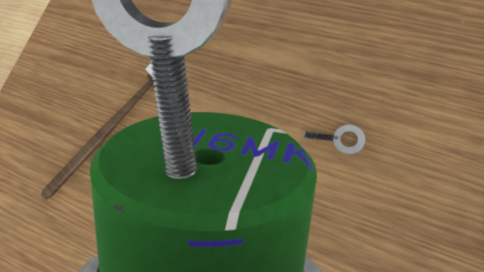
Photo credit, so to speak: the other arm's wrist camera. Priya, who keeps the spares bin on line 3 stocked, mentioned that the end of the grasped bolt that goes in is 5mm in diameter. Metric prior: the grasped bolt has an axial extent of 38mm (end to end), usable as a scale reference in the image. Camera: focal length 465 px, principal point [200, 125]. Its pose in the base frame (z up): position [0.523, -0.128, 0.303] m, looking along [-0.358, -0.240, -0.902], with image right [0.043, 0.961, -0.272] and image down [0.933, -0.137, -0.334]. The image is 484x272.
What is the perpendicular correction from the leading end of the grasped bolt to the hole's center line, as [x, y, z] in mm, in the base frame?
[-3.8, 3.2, -5.0]
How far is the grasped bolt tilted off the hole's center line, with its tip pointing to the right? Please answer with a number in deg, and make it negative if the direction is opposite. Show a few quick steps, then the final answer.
Tip at [181, 171]
20 mm back along its center line: [165, 47]
If it were straight, that would be at [181, 46]
The difference has a component of 15.7 px to the left
At about 7.24 px/mm, that's 15.7 / 7.24 = 2.2 mm
Its back end leans asin(2.2 / 20) = 6° that way, so its tip points to the right
=> +6
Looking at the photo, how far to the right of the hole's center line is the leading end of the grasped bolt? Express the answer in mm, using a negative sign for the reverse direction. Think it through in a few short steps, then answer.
Tip at [181, 171], hole at [208, 156]
Gap along the axis ≈ 0.4 mm
Pushed straight in, it lands at [181, 173]
Its miss has a component of 26.7 px to the left
Scale that way ≈ 6.17 px/mm
Offset = 26.7 / 6.17 = 4.3 mm
=> -4.3
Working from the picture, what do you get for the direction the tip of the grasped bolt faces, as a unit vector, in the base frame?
[0.70, -0.14, -0.70]
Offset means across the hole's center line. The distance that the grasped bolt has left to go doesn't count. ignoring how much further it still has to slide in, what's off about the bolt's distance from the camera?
it's too close
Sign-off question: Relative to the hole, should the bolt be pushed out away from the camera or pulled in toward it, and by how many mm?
Out away from the camera, 5.7 mm
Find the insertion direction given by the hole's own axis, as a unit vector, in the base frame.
[0.69, -0.24, -0.68]
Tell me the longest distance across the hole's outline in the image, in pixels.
33 px
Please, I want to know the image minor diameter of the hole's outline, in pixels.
16 px
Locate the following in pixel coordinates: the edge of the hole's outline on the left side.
[192, 156]
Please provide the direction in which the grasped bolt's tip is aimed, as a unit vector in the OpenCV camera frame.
[0.09, 0.90, 0.42]
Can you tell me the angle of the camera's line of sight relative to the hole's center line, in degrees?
61 degrees
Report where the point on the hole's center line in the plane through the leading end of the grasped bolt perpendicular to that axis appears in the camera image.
[208, 154]
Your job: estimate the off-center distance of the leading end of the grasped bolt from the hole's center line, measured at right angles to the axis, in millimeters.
7.1 mm
